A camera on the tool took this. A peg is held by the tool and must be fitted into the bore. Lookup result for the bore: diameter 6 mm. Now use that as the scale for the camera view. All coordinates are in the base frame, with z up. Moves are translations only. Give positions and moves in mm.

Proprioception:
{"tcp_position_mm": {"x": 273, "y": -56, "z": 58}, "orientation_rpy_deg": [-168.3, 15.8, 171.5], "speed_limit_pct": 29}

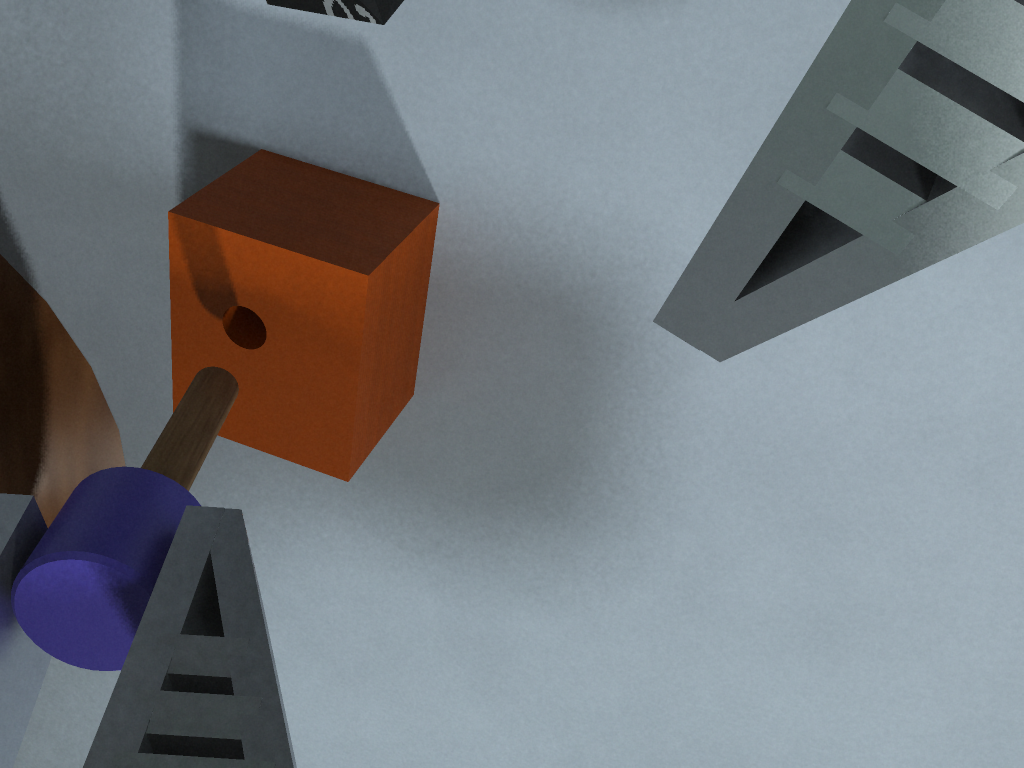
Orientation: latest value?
[-168.3, 15.8, 171.5]
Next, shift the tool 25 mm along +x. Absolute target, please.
{"x": 298, "y": -56, "z": 58}
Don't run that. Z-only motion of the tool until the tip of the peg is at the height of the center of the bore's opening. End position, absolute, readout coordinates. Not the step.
{"x": 273, "y": -56, "z": 51}
